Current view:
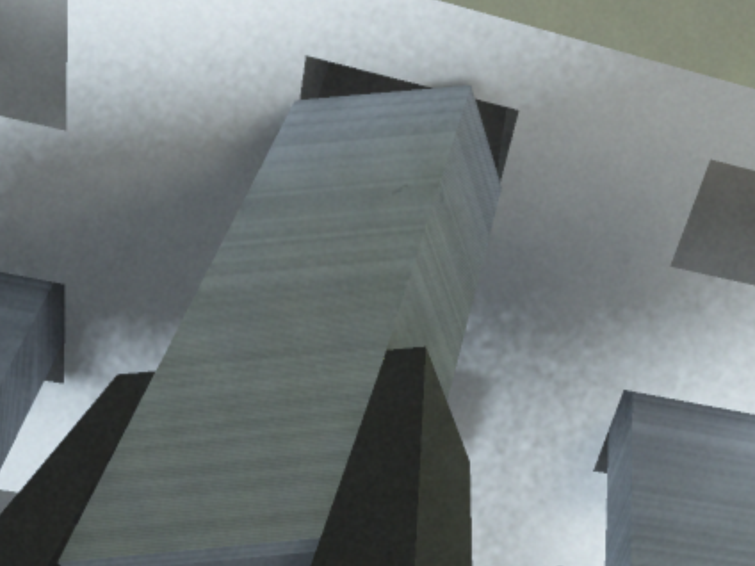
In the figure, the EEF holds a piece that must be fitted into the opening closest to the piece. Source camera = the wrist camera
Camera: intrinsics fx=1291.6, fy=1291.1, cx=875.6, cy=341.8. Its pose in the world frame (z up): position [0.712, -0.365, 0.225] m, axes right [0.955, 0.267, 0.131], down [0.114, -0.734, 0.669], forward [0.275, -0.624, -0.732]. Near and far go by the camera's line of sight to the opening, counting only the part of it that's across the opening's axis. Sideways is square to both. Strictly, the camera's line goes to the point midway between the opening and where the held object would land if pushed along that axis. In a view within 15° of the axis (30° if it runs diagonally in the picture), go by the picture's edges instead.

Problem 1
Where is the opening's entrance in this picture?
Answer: (403, 145)
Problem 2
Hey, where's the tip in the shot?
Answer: (402, 142)
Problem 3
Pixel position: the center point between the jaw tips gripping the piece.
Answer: (304, 410)
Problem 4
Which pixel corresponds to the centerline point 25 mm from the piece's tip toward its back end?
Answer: (344, 298)
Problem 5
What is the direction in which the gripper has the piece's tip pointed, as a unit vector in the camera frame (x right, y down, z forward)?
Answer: [-0.07, -0.66, 0.75]
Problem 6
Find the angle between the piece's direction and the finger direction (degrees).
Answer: 0.0
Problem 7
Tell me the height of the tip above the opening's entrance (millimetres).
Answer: 0.7
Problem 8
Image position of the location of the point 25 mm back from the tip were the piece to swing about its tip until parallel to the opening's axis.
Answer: (363, 302)
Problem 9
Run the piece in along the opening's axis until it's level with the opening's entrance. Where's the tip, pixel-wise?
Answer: (403, 138)
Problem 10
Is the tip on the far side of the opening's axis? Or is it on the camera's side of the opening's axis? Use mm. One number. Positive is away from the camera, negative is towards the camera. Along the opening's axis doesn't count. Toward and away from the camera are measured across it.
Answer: -0.9
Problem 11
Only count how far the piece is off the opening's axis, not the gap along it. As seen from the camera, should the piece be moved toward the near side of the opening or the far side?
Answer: far
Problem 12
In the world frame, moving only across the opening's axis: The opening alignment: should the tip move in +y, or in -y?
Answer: -y
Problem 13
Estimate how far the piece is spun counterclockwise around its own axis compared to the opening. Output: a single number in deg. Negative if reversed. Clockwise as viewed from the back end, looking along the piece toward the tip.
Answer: +25.4
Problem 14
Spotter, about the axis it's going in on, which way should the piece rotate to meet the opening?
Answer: Clockwise
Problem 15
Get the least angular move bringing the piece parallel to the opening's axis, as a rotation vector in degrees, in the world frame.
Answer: [0, 4, 0]
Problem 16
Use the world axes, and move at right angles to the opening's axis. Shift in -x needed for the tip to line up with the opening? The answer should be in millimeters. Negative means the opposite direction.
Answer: +0.1
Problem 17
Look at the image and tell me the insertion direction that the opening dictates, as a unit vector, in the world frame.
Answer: [0.00, 0.00, -1.00]
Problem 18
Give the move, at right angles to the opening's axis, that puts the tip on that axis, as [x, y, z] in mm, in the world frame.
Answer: [-0.1, -0.9, 0.0]
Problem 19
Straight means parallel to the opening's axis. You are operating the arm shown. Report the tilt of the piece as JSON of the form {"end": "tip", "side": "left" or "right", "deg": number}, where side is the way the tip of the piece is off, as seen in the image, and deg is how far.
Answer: {"end": "tip", "side": "right", "deg": 3.5}
